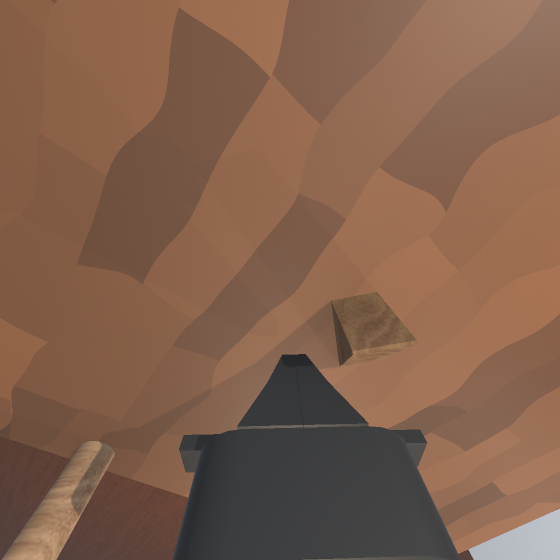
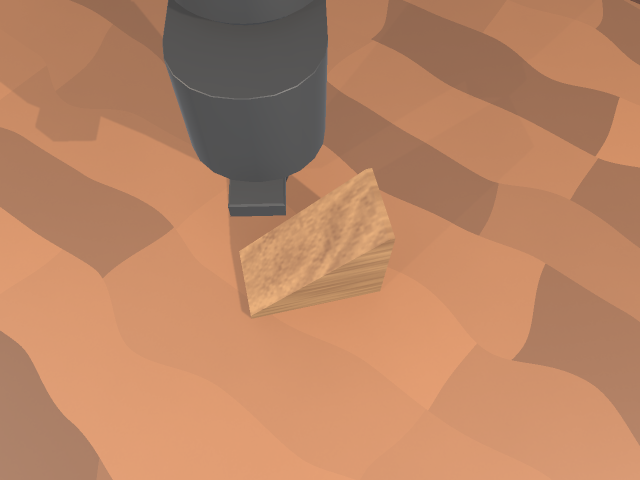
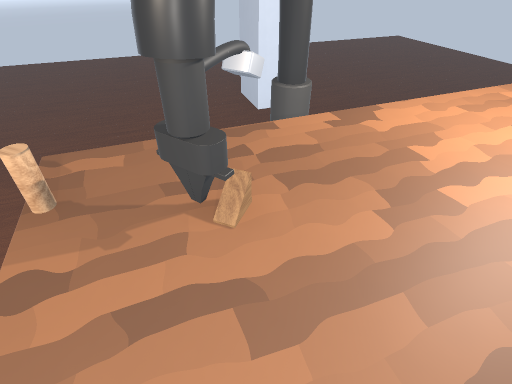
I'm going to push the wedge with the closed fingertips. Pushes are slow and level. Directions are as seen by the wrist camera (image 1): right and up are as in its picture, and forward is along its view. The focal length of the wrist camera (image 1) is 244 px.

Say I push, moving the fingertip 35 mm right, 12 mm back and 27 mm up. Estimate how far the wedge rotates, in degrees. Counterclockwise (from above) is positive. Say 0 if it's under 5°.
-32

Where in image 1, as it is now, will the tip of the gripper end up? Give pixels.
(359, 316)

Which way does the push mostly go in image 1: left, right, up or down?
right

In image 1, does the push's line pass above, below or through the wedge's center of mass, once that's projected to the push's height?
Above it

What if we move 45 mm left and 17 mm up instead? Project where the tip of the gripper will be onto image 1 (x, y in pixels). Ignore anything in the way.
(216, 329)

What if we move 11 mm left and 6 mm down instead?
(274, 370)

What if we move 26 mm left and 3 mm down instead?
(249, 363)
